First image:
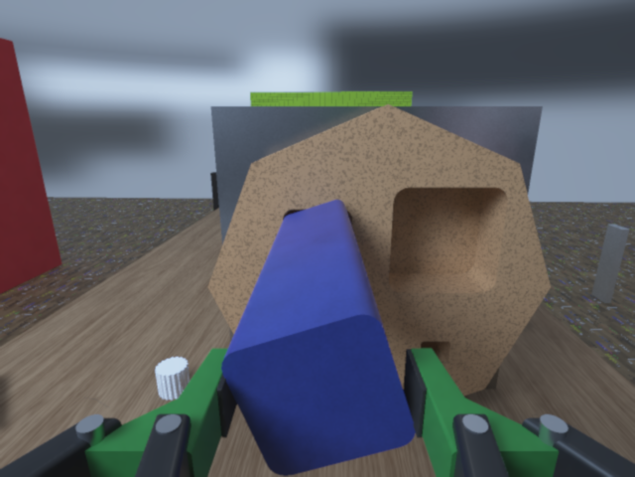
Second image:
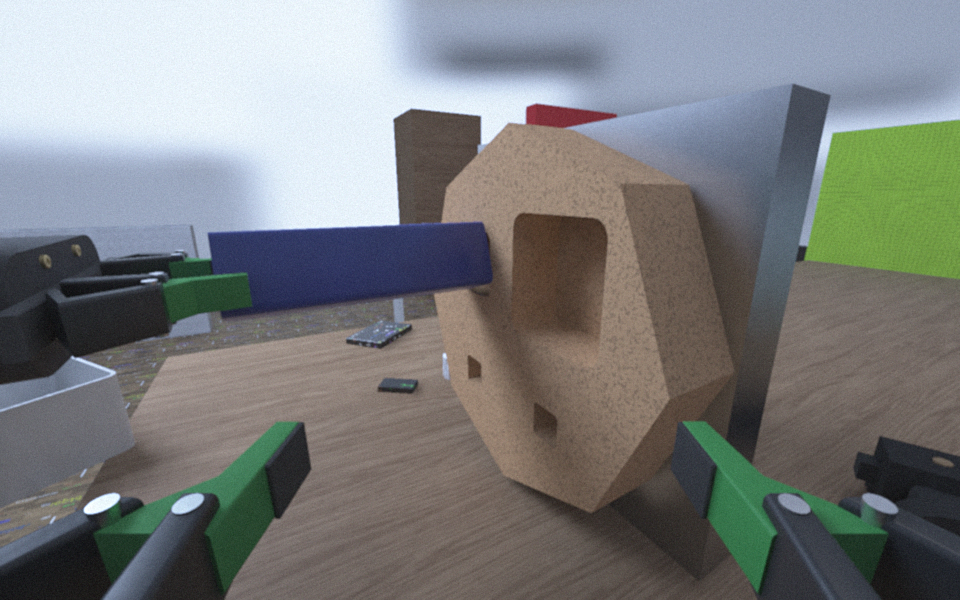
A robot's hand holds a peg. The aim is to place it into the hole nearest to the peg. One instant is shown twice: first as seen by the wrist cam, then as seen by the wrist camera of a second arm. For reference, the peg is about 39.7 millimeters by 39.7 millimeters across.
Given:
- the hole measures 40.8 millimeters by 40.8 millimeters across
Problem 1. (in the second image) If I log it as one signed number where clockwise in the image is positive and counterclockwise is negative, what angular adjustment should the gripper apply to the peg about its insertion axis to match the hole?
18.4°
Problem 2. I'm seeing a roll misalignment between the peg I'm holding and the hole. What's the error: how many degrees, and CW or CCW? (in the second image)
18.4° CCW
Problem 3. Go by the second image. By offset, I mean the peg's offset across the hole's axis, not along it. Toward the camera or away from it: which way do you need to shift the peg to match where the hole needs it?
Away
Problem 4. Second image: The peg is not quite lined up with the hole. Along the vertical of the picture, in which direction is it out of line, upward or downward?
Upward
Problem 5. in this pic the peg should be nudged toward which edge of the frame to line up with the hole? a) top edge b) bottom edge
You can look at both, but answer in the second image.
b
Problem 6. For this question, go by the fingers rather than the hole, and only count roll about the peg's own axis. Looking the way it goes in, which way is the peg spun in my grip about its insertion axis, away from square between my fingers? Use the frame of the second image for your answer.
Counterclockwise
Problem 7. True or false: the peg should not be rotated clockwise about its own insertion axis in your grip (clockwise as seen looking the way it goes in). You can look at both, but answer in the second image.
False
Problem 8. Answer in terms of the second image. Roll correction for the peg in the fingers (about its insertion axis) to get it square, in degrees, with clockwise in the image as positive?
18.4°
